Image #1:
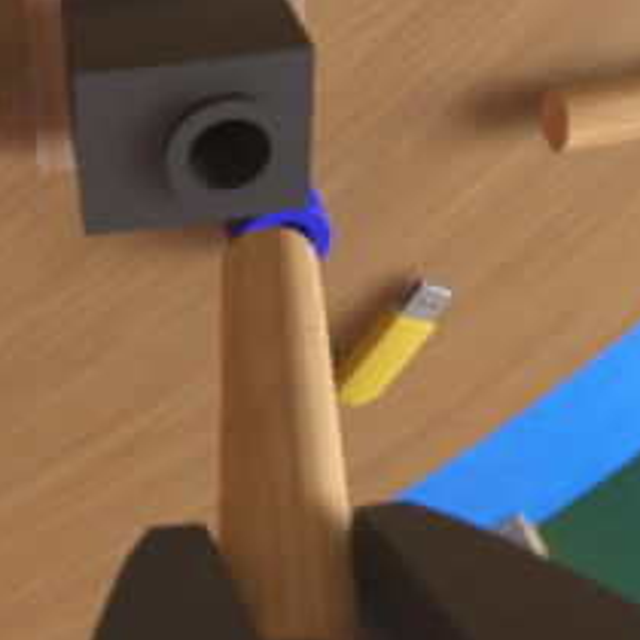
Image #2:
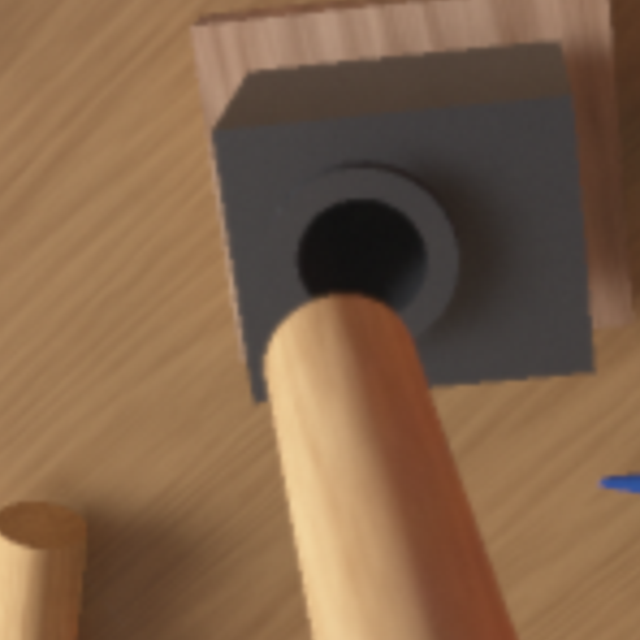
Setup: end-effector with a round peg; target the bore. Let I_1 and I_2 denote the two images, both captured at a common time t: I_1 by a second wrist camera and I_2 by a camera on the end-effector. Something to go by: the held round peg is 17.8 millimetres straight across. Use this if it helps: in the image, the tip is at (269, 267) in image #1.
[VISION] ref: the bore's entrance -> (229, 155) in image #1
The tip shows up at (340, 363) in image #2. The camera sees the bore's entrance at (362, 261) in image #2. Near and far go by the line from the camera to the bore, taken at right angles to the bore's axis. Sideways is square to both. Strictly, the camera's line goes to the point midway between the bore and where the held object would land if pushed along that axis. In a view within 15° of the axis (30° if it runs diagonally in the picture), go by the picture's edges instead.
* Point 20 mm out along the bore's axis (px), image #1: (249, 209)
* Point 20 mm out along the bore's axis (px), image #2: (351, 311)
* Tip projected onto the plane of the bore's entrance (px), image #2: (361, 258)
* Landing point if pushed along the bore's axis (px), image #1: (229, 156)

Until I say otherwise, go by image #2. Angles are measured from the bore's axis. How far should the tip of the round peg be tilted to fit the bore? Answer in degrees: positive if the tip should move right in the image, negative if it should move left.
+12°

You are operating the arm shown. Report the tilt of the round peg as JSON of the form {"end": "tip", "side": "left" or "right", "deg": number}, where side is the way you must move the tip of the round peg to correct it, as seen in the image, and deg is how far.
{"end": "tip", "side": "right", "deg": 12}

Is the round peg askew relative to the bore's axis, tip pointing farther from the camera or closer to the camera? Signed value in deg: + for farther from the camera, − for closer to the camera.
-3

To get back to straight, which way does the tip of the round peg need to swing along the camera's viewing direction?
Away from the camera
